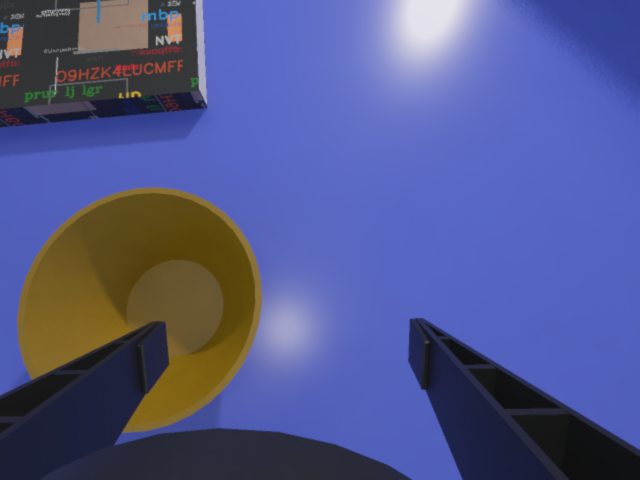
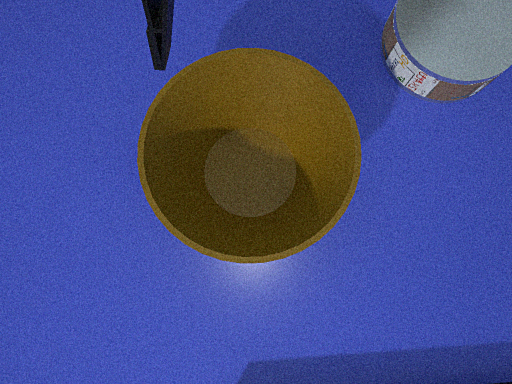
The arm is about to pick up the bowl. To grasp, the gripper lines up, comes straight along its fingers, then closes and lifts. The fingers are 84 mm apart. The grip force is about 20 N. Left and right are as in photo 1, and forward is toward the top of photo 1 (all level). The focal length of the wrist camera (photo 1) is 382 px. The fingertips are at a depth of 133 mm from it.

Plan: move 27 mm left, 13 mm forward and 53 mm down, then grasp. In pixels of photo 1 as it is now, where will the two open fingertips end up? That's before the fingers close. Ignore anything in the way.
(157, 312) and (328, 310)

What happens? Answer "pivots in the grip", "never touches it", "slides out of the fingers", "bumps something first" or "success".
never touches it

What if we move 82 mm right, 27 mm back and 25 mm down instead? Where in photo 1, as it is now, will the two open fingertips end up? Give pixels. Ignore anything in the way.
(391, 411) and (602, 408)

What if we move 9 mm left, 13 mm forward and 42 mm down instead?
(185, 311) and (366, 308)

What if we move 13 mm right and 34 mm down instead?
(228, 341) and (420, 338)

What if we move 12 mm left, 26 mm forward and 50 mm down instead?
(188, 285) and (358, 283)

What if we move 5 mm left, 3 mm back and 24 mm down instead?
(176, 350) and (382, 347)

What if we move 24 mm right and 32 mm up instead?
(211, 345) and (523, 341)

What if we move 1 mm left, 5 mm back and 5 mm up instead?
(157, 358) and (410, 355)

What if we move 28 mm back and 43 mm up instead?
(81, 477) and (460, 471)
